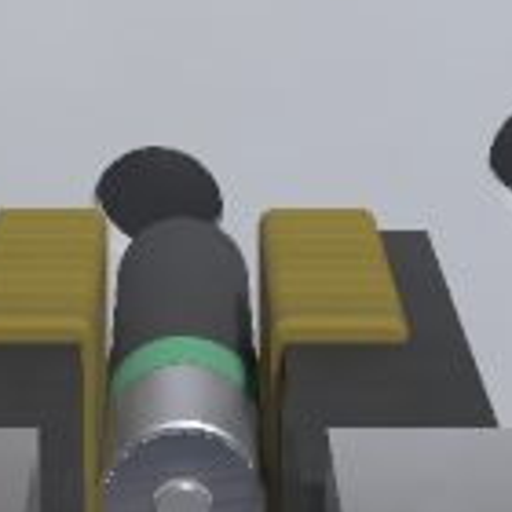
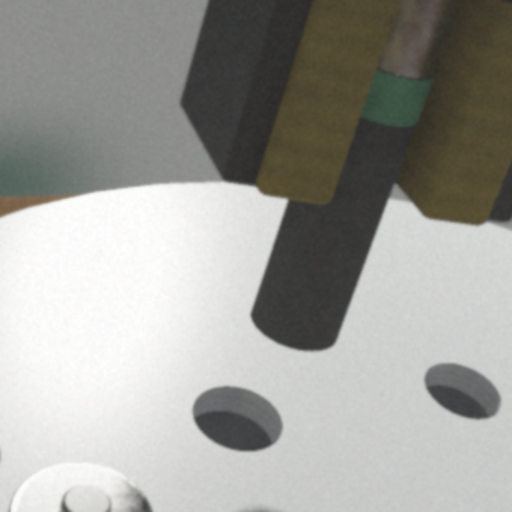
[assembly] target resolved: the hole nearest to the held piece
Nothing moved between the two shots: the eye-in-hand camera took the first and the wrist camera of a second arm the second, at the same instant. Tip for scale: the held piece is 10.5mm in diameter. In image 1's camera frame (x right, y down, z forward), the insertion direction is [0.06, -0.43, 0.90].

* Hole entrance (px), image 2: [237, 417]

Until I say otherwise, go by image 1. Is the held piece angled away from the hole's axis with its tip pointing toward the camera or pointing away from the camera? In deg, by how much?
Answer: Away, 8 deg

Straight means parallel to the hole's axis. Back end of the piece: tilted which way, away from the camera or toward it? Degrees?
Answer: Toward the camera, 8°
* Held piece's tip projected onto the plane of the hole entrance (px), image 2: [261, 417]
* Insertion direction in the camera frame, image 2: [-0.30, 0.81, 0.51]
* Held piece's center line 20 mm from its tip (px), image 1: [182, 366]
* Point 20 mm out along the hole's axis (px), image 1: [139, 310]
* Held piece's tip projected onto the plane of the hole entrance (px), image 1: [193, 208]
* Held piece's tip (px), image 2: [293, 328]

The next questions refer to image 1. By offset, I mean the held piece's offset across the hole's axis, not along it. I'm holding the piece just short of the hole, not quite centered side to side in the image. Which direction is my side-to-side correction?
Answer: Leftward.

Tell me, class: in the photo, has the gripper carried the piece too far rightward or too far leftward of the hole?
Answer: It has carried it too far rightward.
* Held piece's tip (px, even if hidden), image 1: [182, 278]

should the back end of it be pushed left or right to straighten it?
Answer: left
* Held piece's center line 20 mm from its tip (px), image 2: [346, 174]
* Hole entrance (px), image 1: [157, 207]
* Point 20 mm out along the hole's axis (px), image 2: [281, 288]
